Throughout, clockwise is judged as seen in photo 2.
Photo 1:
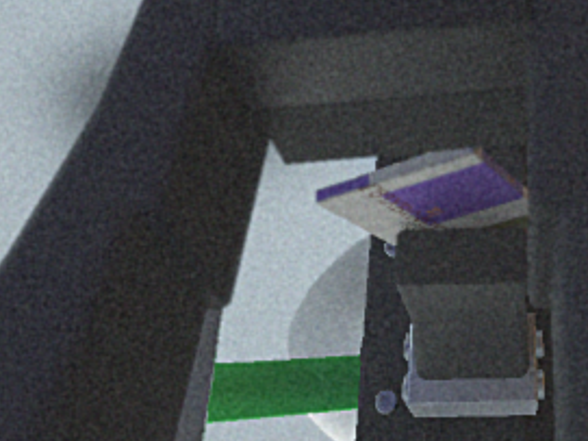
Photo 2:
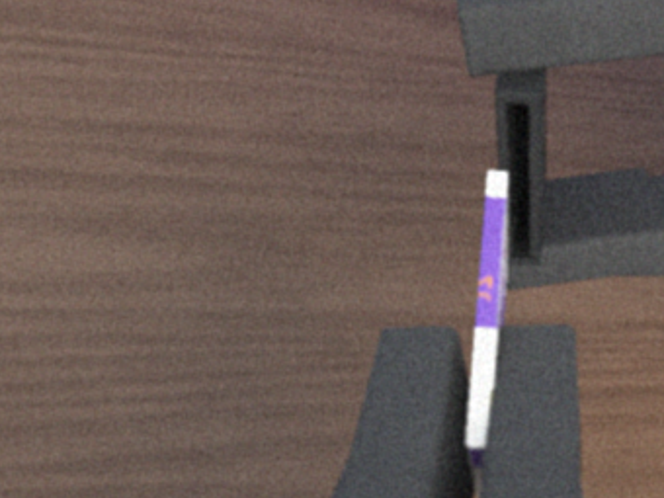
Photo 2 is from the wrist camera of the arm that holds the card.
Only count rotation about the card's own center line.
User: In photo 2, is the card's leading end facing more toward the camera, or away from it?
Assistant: away
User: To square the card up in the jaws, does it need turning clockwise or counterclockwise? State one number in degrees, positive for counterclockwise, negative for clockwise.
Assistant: 8
